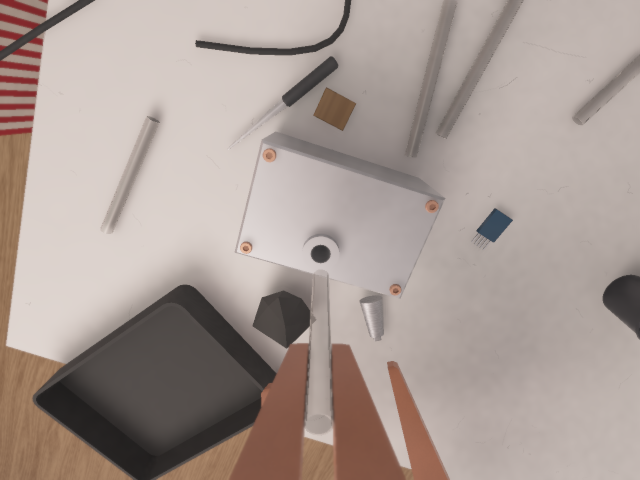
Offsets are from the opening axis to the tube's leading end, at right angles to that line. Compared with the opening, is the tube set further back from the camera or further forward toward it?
Further back

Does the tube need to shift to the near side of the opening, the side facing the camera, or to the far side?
near

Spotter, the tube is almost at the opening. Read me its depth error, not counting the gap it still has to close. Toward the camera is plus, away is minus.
-3.6 mm
